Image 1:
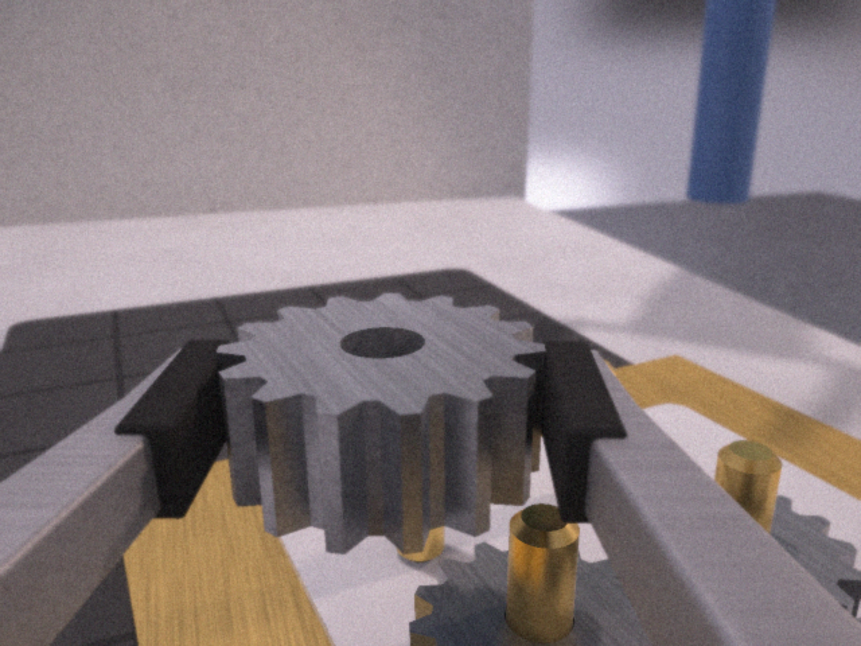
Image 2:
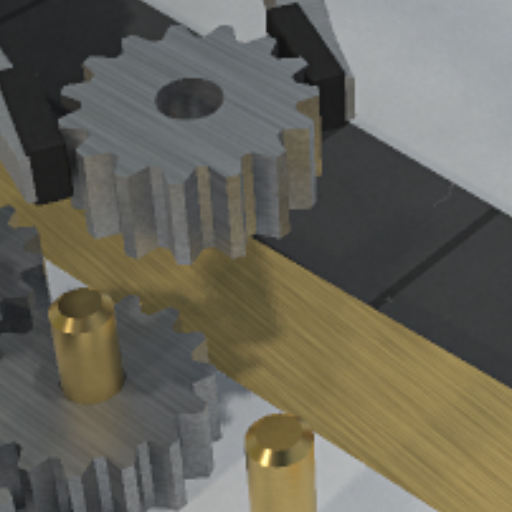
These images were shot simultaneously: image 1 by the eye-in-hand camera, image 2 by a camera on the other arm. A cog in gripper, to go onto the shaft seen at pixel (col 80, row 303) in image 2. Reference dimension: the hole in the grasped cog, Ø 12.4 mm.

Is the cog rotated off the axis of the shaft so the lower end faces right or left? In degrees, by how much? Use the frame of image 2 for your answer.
0°
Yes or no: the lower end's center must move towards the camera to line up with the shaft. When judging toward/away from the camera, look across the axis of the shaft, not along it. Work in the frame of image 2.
Yes
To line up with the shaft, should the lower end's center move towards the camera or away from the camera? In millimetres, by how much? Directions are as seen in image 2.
Towards, 12.5 mm
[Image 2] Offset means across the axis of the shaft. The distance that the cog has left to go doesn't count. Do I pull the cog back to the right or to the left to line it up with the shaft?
left
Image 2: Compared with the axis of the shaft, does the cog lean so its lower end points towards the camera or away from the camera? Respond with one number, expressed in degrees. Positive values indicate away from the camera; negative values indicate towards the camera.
0
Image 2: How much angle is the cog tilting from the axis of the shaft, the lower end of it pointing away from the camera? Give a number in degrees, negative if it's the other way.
0
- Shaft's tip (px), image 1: (544, 517)
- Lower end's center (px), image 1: (385, 458)
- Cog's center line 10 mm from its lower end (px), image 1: (384, 399)
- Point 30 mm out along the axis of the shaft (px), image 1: (553, 352)
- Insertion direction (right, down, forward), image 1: [0.00, 0.94, 0.33]
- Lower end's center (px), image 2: (197, 178)
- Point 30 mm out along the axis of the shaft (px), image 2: (60, 180)
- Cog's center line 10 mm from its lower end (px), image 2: (193, 137)
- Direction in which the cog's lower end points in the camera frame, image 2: [-0.03, 0.79, 0.61]
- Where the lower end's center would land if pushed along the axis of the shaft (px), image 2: (202, 238)
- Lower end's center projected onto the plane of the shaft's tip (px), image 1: (388, 543)
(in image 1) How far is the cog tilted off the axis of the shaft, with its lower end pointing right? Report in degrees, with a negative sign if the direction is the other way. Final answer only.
0
